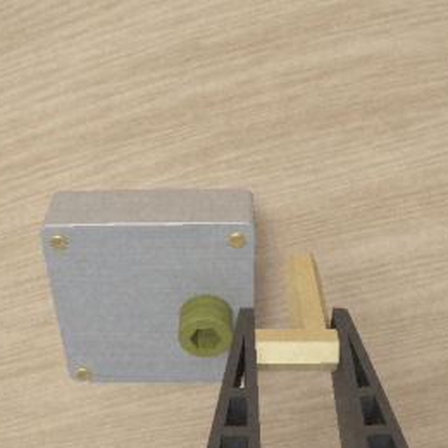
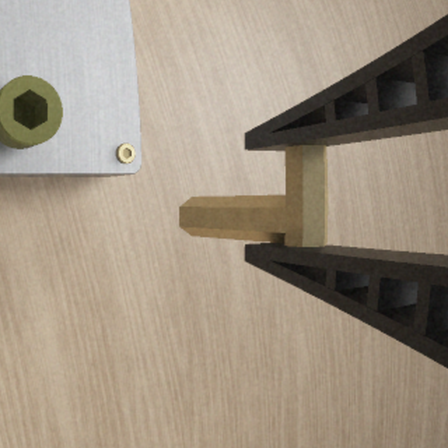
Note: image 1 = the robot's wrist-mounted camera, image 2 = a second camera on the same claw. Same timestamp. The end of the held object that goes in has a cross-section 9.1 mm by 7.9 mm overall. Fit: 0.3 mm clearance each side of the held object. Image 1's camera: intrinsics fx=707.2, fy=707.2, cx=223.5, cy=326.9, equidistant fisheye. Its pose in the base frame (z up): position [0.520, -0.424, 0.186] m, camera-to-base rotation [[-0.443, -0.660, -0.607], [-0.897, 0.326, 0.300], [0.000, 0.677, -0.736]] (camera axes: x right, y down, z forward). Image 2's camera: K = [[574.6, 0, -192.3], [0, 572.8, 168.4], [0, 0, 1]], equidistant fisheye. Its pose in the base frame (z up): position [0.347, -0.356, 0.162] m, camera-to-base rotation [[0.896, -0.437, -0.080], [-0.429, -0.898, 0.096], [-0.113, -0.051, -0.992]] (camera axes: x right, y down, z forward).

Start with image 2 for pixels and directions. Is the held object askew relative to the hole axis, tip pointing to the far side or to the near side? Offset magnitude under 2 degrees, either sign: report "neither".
Near side
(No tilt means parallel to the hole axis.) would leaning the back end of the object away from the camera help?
no
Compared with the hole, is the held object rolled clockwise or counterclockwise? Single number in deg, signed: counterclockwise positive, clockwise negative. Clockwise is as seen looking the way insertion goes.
0
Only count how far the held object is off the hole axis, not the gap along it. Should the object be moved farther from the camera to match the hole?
No
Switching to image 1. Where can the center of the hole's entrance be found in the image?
x=205, y=339
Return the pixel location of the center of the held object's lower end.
x=299, y=263
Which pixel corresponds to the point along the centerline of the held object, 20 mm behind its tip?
x=307, y=306
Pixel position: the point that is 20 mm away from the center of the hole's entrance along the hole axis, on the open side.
x=204, y=387
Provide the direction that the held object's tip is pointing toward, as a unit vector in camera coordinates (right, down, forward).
[0.00, -0.58, 0.82]
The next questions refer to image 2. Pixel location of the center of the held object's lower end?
x=190, y=216
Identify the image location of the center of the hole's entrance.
x=30, y=109
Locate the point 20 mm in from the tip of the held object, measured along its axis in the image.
x=247, y=218
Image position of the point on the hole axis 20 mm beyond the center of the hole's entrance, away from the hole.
x=56, y=94
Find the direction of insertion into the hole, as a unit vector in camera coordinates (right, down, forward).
[0.11, 0.05, 0.99]
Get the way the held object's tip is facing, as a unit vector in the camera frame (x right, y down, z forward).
[-0.02, 0.05, 1.00]
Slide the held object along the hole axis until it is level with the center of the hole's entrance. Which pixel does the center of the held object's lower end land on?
x=168, y=215
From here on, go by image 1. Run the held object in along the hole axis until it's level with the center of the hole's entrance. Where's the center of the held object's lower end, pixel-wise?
x=296, y=239
